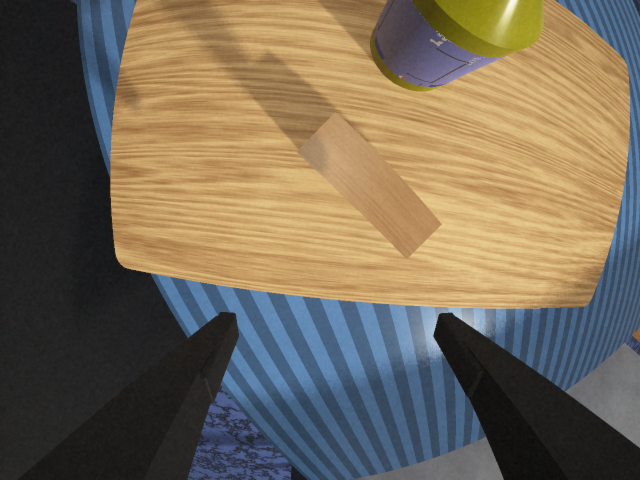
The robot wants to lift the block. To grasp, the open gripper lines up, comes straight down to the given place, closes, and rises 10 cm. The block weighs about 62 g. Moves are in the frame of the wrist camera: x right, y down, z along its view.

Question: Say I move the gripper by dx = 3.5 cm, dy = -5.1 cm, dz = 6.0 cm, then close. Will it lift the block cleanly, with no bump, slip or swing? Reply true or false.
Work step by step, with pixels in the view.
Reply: Open fingertips: (323, 210) and (448, 215)
Their height above the table: 2.3 cm
Way in: clear.
The fingers overlap it by 2.1 cm from their tips.
Width at the pads: 4.9 cm
Once gripped, the pads press on it about 10° from head-on.
Weight: about 62 g
Center of mass: (367, 184), 2.3 cm horizontally from the middle of where it's gripped
The pads can hold that.
Answer: true

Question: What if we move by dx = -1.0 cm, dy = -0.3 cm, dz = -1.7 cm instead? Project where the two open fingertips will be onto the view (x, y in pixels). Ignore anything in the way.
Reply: (198, 329) and (430, 333)

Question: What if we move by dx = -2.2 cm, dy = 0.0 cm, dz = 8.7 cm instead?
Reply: (243, 287) and (357, 290)

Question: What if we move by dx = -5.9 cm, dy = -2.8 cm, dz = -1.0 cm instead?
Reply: (106, 253) and (290, 261)

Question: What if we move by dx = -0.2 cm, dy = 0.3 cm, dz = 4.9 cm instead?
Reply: (258, 305) and (398, 306)

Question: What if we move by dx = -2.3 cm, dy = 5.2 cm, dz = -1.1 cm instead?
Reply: (193, 433) and (378, 444)

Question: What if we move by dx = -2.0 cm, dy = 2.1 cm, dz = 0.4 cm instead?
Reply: (202, 362) and (385, 369)

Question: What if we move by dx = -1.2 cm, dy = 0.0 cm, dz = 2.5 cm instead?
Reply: (229, 308) and (393, 312)

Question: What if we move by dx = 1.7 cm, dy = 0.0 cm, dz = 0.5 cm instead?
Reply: (282, 323) and (464, 318)
